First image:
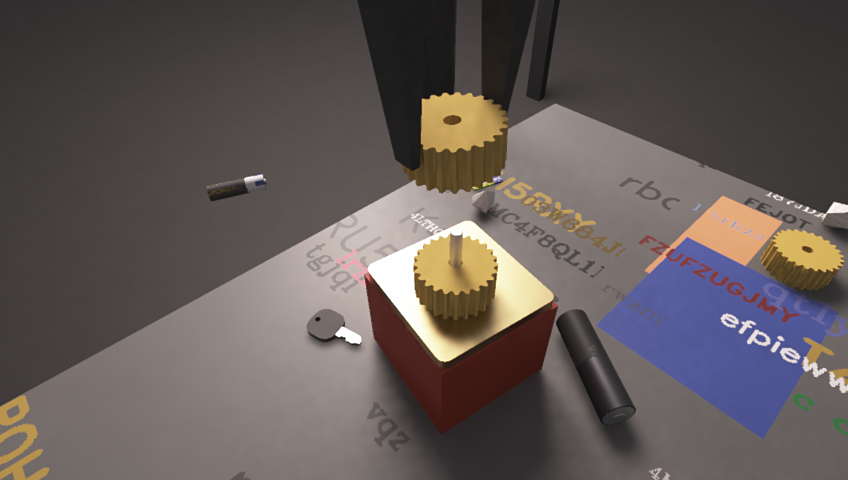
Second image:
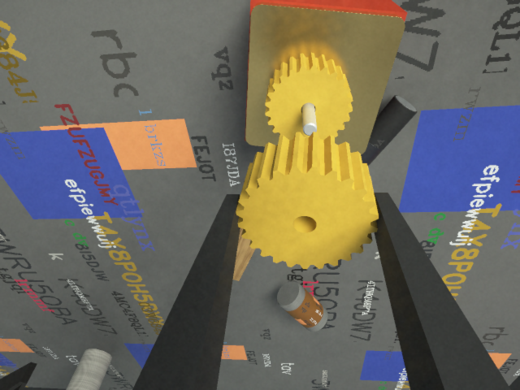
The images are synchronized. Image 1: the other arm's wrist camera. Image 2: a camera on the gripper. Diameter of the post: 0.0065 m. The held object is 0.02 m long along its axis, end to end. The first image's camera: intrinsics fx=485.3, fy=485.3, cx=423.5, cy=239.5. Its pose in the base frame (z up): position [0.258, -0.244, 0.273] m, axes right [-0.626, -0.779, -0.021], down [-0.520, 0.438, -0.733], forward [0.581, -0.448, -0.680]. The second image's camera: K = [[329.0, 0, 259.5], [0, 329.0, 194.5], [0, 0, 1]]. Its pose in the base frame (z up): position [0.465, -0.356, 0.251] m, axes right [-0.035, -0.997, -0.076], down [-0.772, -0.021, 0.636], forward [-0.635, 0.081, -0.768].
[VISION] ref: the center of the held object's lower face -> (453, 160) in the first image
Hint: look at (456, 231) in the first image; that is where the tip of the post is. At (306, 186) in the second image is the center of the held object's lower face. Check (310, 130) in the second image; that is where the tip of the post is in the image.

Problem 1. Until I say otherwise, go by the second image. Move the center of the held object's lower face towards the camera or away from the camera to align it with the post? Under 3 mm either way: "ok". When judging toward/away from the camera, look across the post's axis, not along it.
ok
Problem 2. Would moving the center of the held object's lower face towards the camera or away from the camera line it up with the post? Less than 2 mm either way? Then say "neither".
neither
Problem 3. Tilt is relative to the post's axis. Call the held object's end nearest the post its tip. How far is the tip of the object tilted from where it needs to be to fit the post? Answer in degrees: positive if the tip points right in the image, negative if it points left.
+4°
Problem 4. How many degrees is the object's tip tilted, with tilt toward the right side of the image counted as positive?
4°
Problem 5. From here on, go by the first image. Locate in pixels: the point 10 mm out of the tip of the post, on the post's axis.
(457, 216)
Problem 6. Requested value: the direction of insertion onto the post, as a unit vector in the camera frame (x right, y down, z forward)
[0.02, 0.73, 0.68]
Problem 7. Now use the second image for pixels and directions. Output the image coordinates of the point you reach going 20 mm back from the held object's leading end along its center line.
(304, 224)
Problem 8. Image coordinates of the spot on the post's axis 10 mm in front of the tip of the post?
(310, 140)
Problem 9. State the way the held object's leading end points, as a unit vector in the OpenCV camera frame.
[0.14, -0.63, 0.76]
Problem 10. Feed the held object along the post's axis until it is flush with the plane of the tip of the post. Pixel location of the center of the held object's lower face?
(303, 129)
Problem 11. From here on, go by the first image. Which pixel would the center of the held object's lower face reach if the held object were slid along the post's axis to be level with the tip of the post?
(451, 234)
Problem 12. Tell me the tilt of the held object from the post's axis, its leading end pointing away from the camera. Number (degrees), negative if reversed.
2
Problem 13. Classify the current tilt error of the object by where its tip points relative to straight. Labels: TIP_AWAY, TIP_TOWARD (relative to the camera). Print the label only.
TIP_AWAY
